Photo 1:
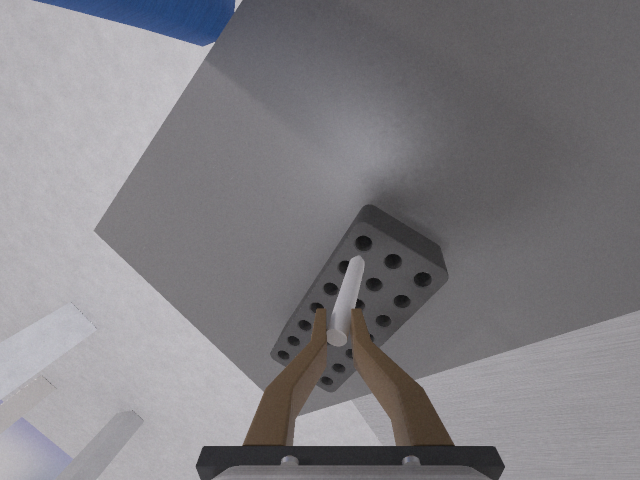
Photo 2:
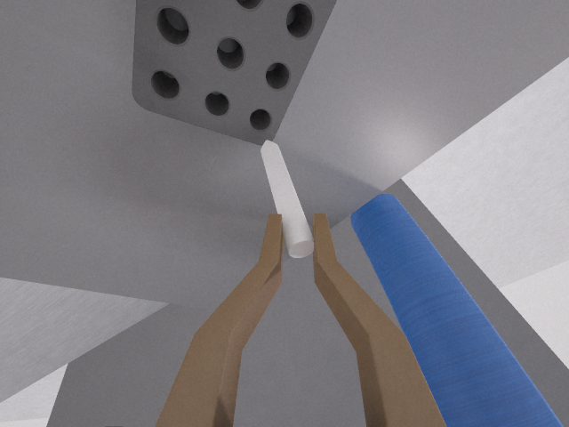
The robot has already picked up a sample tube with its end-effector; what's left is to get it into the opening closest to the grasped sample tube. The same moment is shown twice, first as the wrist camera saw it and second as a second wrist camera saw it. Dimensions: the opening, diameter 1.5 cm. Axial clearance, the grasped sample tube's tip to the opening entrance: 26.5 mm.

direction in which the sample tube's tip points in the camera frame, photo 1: [0.25, -0.43, 0.87]
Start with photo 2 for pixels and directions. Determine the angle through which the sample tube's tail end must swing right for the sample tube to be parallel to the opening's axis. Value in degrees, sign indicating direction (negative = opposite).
0
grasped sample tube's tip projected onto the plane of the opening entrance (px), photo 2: (261, 123)
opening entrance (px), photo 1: (363, 244)
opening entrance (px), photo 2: (260, 120)
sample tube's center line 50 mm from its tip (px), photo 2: (283, 193)
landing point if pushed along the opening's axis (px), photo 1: (363, 242)
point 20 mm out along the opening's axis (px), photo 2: (265, 134)
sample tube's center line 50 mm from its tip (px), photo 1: (347, 295)
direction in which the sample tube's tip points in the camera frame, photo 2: [-0.23, -0.71, 0.66]
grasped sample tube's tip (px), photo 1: (359, 256)
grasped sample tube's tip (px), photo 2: (267, 142)
